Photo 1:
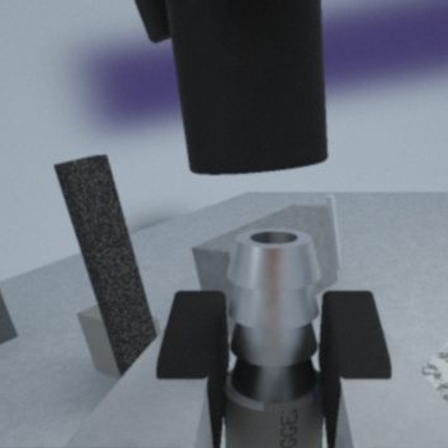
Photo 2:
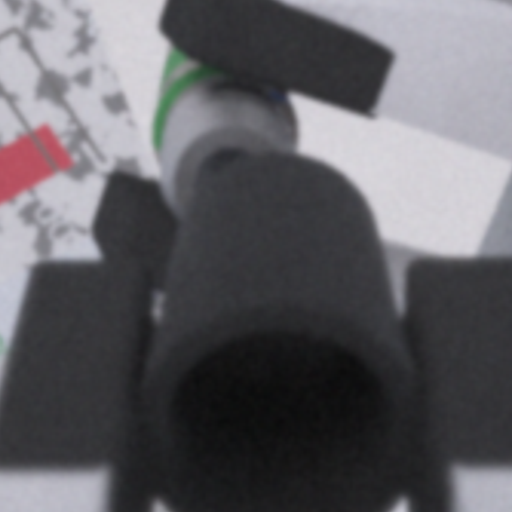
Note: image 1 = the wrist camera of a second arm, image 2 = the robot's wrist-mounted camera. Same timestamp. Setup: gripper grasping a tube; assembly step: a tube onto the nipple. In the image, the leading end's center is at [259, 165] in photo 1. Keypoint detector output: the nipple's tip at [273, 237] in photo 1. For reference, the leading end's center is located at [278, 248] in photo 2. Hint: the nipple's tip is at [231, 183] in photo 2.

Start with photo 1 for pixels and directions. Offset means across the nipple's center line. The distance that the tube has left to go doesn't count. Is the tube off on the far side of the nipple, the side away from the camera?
No
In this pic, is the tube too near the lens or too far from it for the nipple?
Too near
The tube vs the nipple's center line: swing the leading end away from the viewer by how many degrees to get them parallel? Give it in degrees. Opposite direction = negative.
2
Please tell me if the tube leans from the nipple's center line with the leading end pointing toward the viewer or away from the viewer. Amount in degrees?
Toward, 2°
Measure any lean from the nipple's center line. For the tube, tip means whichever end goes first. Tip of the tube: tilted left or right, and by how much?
Right by 5°
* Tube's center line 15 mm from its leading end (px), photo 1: [245, 22]
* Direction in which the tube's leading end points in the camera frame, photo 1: [0.08, 0.93, 0.36]
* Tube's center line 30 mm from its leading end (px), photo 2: [279, 425]
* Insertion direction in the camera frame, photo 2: [-0.06, -0.31, 0.95]
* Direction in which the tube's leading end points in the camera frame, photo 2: [0.00, -0.37, 0.93]
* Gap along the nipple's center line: 9.9 mm
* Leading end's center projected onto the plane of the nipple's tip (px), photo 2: [271, 217]
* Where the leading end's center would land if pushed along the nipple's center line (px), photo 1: [259, 246]
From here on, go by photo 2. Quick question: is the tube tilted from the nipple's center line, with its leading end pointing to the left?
No
